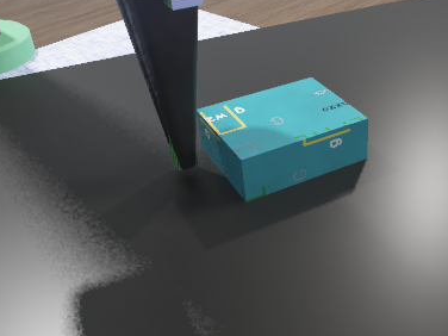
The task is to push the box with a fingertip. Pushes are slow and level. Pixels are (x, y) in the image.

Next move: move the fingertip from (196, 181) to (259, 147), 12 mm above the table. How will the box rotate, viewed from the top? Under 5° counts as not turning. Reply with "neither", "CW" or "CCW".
neither
